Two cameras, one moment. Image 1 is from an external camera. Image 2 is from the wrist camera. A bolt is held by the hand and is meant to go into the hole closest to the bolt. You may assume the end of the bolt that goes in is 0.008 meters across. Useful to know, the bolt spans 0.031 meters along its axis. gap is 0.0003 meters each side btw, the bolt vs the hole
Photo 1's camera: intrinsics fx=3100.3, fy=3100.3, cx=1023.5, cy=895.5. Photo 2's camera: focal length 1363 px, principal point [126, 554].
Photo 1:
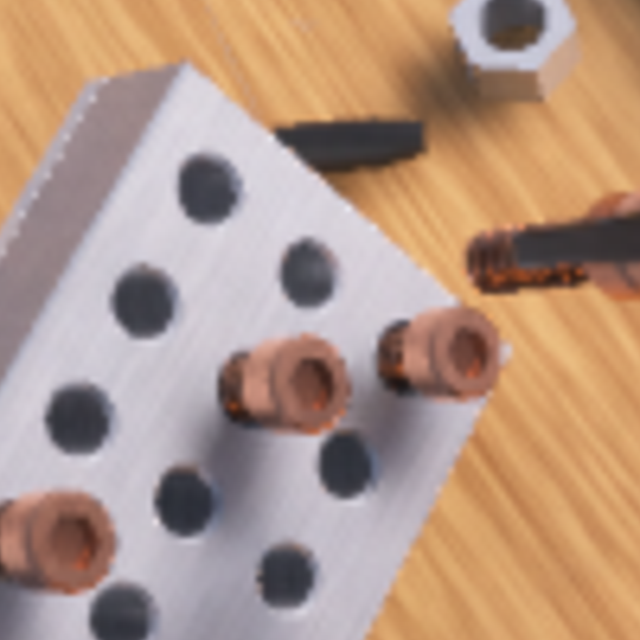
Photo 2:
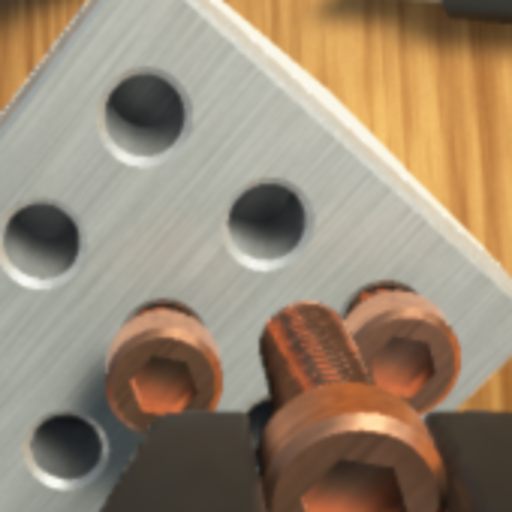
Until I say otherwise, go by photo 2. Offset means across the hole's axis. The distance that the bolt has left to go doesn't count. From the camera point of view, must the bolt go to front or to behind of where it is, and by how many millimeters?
To front, 1 mm
